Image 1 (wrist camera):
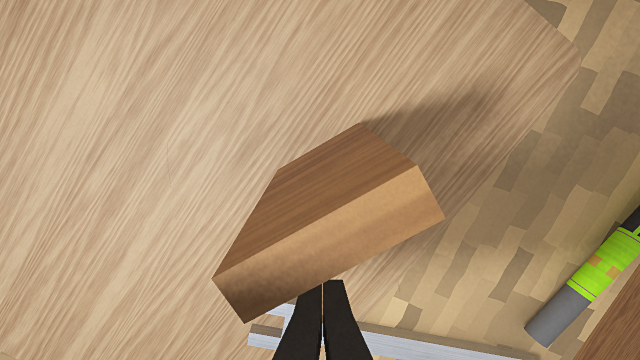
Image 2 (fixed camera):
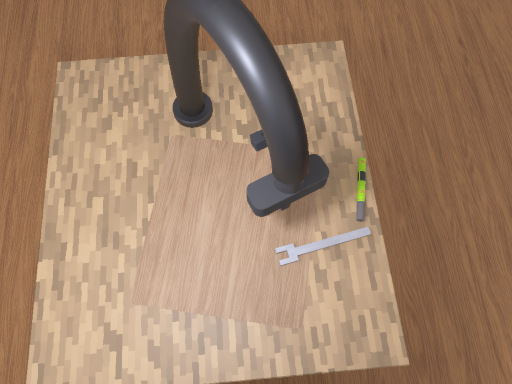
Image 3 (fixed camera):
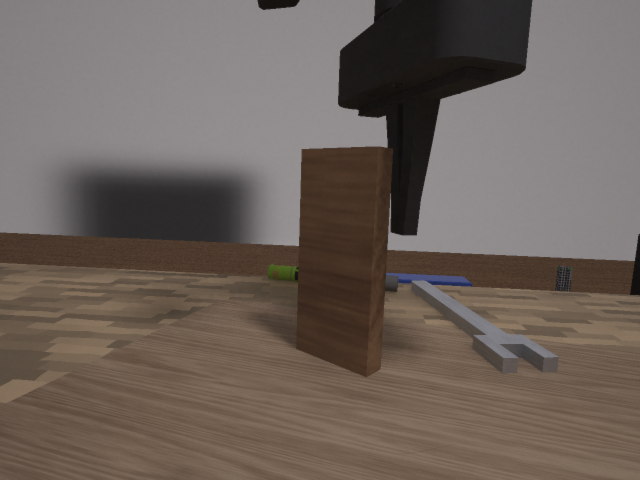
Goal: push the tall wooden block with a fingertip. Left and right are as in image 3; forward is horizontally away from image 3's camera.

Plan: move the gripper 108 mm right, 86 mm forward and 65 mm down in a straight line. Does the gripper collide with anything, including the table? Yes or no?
No
